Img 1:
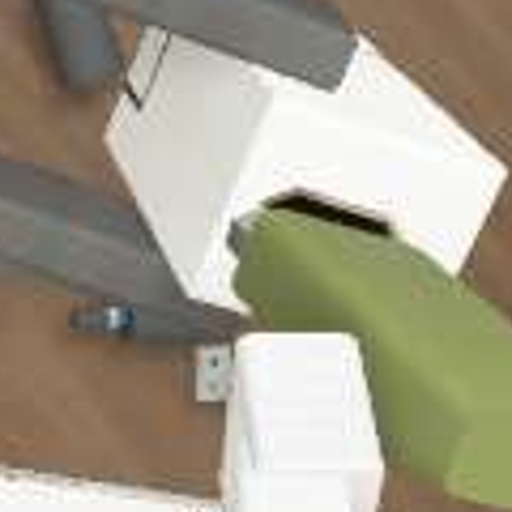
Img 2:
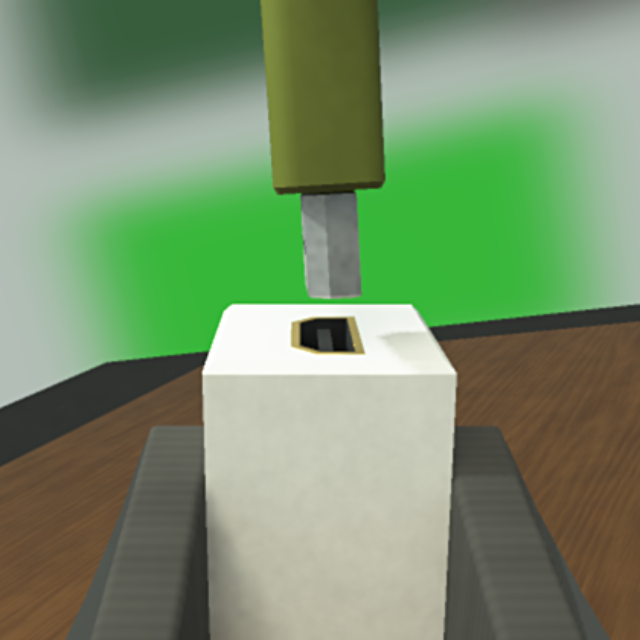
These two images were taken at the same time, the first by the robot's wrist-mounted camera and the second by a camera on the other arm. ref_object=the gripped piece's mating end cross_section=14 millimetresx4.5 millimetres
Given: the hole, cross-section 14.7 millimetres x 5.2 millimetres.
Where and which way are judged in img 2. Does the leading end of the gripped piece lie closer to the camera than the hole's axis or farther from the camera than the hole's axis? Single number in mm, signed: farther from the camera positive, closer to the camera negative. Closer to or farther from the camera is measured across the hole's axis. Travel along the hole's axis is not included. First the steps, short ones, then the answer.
Img 2: leading end at (331, 290), hole at (325, 334)
Img 1: leading end at (293, 238), hole at (331, 231)
Let g be the gap along the axis, d the offset away from img 2's camera, and s the offset to the right in img 2
s ≈ 0.5 mm
In img 2 it looks 4.1 mm out along the axis: 0.97 g + 0.23 d = 4.1
In img 1 it looks -1.6 mm out along the axis: 0.46 g + 0.77 d + 0.44 s = -1.6
Solving: g = 5.6 mm, d = -5.7 mm
Answer: -5.7
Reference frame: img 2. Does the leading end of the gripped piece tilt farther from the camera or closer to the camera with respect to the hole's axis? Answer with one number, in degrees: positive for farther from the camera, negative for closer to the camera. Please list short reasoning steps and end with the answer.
If it were straight, the gripped piece would be seen about 79° from end-on
It's seen about 84° from end-on
Its back end leans 84 - 79 = 5° farther from the camera, so its leading end points closer to the camera
Answer: -5
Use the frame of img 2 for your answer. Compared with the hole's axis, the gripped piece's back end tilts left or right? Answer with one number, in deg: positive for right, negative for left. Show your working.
Leading end at (331, 290)
20 mm back along its center line: (318, 65)
If it were straight, that would be at (333, 62)
The difference has a component of 14.9 px left
At about 11.41 px/mm, that's 14.9 / 11.41 = 1.3 mm
Its back end leans asin(1.3 / 20) = 4° that way, so its leading end points right
Answer: -4
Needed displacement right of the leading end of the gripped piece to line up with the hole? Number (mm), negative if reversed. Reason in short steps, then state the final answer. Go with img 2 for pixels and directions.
Leading end at (331, 290), hole at (325, 334)
Gap along the axis ≈ 5.6 mm
Pushed straight in, it lands at (330, 348)
Its miss has a component of 5.6 px right
Scale that way ≈ 10.27 px/mm
Offset = 5.6 / 10.27 = 0.5 mm
Answer: -0.5
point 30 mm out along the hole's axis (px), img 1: (429, 359)
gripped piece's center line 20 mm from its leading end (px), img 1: (374, 315)
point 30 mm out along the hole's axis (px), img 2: (327, 15)
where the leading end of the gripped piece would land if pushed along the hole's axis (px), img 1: (278, 218)
